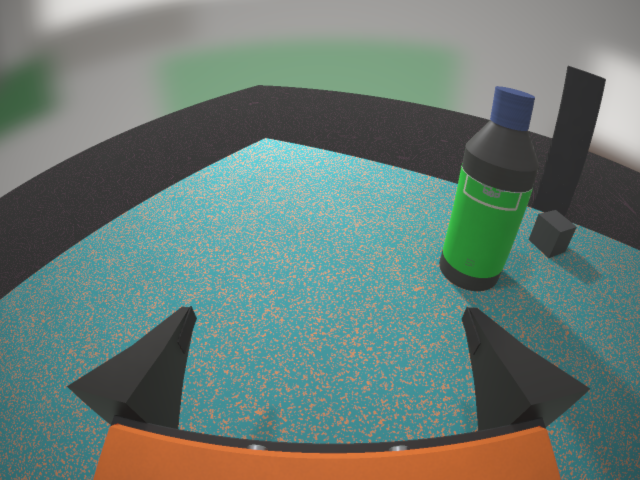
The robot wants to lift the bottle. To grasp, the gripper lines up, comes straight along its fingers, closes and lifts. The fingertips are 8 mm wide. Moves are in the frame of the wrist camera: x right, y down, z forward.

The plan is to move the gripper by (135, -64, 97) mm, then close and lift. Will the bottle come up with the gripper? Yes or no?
Yes

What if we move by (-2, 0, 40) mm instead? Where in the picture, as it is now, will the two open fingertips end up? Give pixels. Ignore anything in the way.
(218, 294) and (427, 295)

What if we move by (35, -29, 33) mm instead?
(288, 239) and (497, 239)
